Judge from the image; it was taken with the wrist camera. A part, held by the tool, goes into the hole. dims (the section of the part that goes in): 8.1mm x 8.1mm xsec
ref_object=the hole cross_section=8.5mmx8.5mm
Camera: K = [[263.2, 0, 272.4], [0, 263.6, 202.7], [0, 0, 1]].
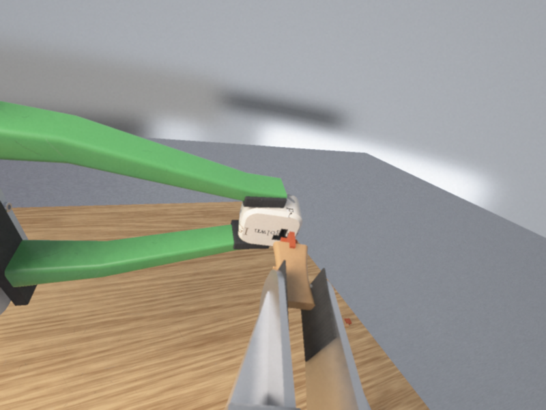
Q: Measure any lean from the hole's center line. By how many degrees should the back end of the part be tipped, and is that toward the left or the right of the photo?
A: 3°, toward the right.
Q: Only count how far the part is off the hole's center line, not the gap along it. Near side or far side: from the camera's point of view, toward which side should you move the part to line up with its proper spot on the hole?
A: Far side
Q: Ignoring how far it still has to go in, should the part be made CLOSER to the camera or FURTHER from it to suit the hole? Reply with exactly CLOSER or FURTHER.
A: FURTHER
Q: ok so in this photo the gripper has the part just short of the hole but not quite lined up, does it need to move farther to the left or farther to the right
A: farther to the left
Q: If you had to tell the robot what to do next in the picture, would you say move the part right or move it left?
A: I'd say move it left.
